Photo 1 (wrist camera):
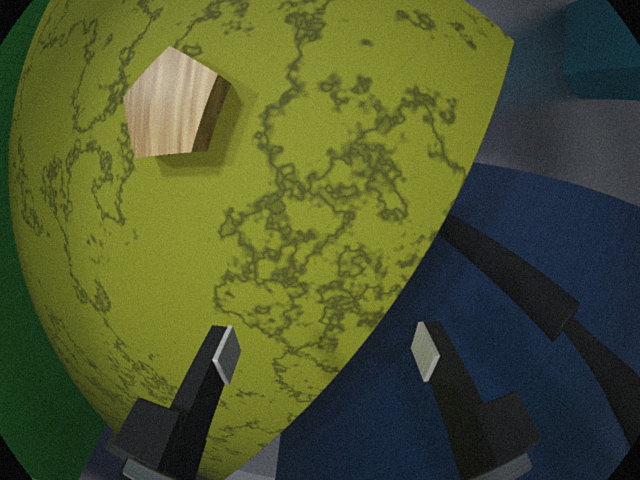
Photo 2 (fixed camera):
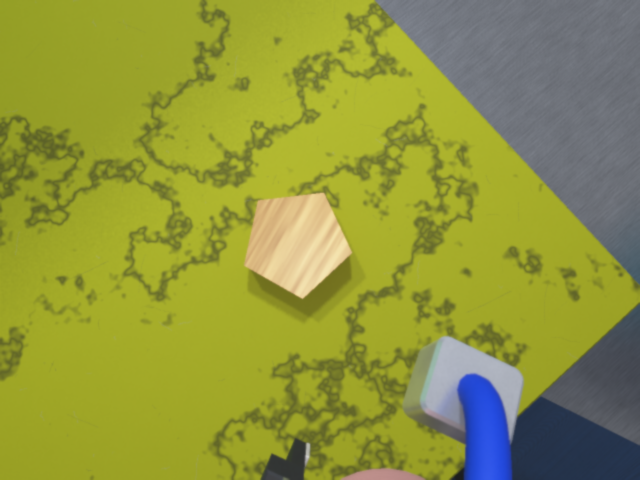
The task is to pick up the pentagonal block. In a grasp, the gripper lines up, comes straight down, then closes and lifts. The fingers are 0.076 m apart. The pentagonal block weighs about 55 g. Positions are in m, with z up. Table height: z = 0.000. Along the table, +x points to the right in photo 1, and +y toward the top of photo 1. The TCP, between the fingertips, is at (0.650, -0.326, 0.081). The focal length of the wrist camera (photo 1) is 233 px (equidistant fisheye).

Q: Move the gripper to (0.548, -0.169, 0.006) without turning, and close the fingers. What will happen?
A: It slips out as the fingers close.
